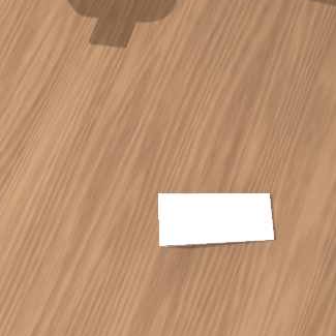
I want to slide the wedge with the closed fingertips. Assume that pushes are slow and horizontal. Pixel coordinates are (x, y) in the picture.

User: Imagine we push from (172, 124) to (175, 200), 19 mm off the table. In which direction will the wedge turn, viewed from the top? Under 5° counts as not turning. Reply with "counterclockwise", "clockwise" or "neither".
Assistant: counterclockwise
